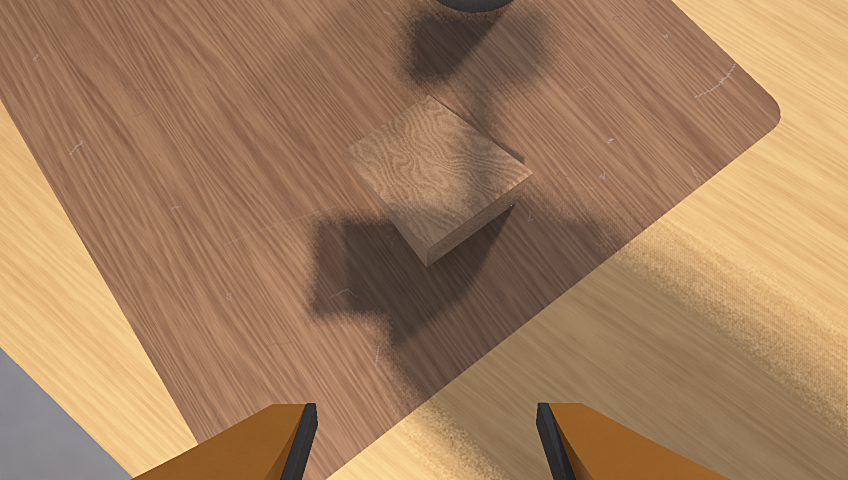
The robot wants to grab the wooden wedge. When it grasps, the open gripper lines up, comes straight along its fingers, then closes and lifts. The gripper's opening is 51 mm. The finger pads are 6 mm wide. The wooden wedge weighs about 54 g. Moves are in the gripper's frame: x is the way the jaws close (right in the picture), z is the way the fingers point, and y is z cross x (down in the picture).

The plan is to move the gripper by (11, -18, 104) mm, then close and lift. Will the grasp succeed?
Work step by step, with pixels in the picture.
Open fingertips: (392, 210) and (511, 210)
Their height above the table: 36 mm
Way in: clear.
The fingers overlap it by 5 mm from their tips.
They meet a corner or a slope.
That's too steep for friction to hold.
Answer: No.
